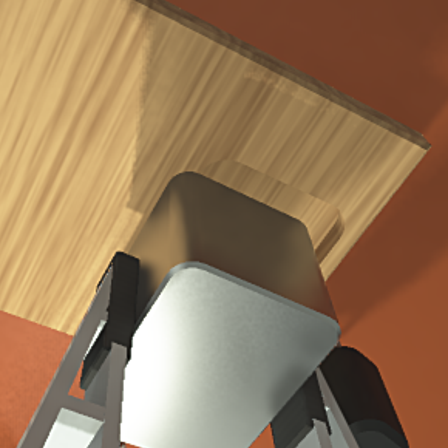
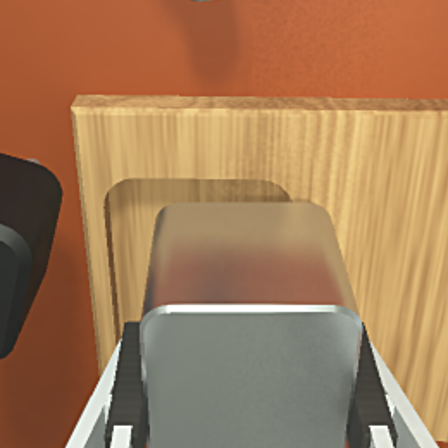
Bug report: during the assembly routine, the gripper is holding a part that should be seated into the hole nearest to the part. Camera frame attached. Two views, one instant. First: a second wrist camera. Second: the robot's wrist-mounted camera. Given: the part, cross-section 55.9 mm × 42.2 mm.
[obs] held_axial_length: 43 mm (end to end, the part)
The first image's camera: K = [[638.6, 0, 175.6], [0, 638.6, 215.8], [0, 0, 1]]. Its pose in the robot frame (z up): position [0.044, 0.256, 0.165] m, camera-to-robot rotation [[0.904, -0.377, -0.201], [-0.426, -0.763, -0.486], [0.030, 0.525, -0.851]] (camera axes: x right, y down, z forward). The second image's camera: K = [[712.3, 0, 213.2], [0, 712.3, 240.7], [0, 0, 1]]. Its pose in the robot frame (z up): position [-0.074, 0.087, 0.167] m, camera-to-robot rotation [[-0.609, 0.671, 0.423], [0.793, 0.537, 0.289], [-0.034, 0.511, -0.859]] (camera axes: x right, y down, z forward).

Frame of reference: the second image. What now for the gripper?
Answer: Shift the part 11.2 mm left. Then push it straight in.
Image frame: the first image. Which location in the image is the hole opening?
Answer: (232, 264)
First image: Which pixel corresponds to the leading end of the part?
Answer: (199, 271)
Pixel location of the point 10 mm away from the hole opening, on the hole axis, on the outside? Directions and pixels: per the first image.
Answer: (236, 285)
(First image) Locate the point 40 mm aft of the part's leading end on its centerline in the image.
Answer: (205, 372)
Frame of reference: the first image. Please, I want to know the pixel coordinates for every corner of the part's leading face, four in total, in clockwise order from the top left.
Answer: (180, 166), (311, 227), (215, 358), (96, 312)
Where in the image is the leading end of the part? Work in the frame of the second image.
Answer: (241, 298)
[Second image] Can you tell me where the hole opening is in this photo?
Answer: (199, 282)
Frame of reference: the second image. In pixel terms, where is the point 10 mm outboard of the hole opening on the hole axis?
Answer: (197, 304)
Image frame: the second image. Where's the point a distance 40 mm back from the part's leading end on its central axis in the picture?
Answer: (247, 410)
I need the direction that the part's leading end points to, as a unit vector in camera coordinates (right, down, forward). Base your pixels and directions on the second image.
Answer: [0.00, -0.51, 0.86]
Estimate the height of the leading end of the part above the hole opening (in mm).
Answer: 8.6 mm
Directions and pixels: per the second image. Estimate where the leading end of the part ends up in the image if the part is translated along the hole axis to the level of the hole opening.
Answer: (241, 279)
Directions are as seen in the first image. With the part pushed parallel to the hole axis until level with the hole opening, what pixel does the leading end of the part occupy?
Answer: (197, 254)
